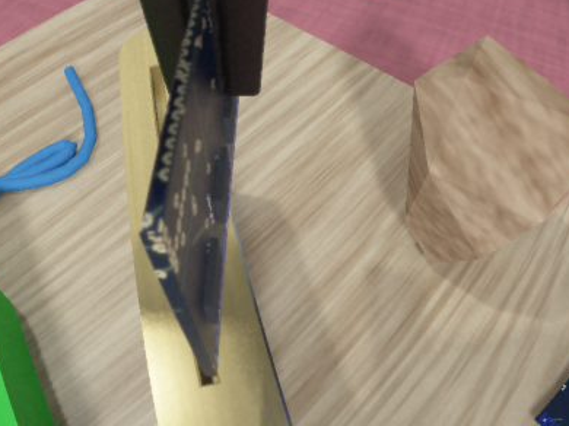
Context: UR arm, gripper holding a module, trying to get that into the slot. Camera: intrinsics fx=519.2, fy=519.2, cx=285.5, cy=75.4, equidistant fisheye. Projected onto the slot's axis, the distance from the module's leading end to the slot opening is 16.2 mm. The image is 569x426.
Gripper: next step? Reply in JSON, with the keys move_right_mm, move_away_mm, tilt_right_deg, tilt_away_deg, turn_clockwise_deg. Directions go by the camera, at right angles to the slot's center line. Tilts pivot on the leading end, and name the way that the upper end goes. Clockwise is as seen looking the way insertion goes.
{"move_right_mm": -12.1, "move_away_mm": 5.7, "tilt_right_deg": 0, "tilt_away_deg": 0, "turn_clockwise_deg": -15}

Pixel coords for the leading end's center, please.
[230, 146]

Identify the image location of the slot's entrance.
[172, 189]

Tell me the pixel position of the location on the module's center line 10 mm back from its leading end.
[225, 104]

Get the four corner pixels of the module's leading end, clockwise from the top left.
[240, 19], [247, 19], [218, 364], [205, 363]

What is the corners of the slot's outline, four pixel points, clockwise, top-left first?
[150, 68], [160, 66], [216, 376], [200, 380]

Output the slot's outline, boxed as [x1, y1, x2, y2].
[150, 66, 216, 380]

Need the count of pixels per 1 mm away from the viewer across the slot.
3.9

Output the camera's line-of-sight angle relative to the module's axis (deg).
42

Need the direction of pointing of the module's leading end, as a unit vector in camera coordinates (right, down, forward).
[0.00, 0.75, 0.66]

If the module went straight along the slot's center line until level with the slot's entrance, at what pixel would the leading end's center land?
[236, 201]

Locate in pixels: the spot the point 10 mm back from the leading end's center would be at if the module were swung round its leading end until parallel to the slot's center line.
[225, 104]

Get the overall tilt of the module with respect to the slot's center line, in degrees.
0
